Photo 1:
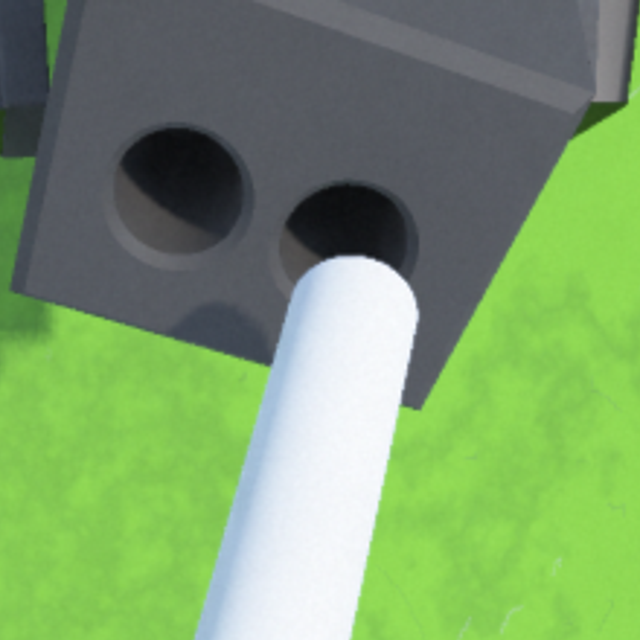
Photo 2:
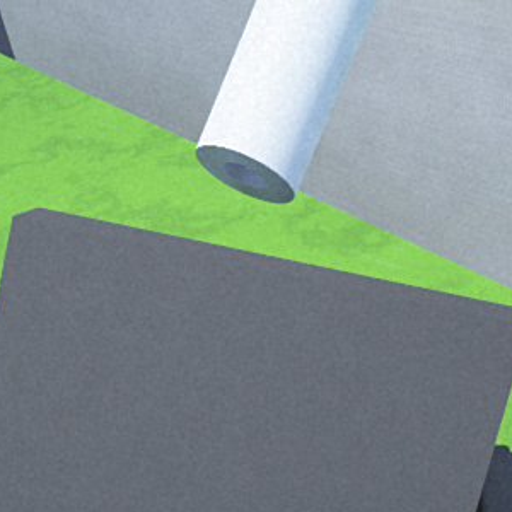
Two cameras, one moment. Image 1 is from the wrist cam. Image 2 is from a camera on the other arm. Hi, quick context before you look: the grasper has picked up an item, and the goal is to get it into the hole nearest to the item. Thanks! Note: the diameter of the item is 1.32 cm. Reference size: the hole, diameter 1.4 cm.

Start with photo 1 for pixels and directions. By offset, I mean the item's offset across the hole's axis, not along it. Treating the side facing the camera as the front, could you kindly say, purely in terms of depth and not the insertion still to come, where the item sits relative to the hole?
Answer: In front of it
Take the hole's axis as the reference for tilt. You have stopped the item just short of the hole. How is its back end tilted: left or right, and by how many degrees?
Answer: Left, 10°
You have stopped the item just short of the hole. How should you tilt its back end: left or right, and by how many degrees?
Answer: Right, 10°
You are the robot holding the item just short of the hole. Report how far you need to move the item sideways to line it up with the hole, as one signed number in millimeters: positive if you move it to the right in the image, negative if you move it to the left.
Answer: -0.9 mm
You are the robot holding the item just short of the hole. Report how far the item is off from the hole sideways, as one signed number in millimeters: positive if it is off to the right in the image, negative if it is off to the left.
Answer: +0.9 mm
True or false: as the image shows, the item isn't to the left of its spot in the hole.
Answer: True
